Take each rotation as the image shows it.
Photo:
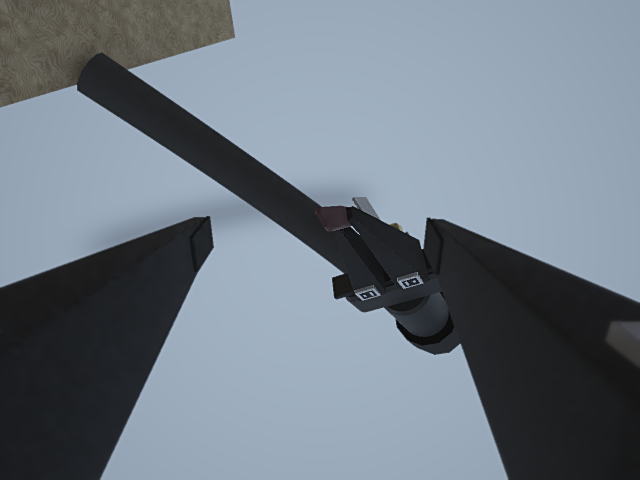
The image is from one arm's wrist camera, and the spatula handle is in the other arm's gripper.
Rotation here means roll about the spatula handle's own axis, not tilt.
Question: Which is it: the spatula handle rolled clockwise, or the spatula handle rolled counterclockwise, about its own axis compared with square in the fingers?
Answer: counterclockwise
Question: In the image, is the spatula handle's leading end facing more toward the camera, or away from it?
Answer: toward
